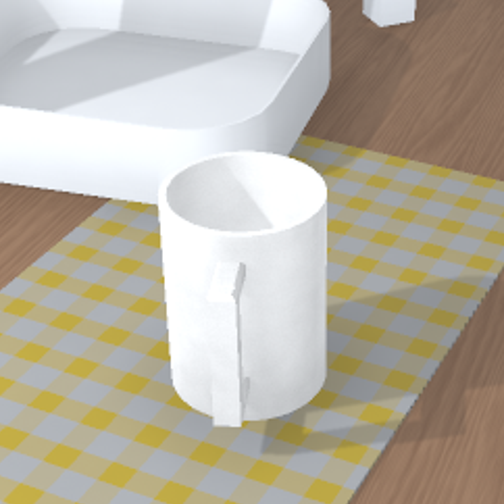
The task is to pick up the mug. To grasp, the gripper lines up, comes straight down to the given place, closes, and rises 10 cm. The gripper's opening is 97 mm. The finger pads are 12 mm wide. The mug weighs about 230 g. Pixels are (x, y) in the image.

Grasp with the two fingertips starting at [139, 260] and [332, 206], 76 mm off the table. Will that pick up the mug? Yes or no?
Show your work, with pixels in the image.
Way in: clear.
The fingers overlap it by 25 mm from their tips.
Width at the pads: 73 mm
Once gripped, the pads press on it head-on.
Weight: about 230 g
Center of mass: [244, 304], 12 mm horizontally from the middle of where it's gripped
The pads can hold that.
Answer: Yes
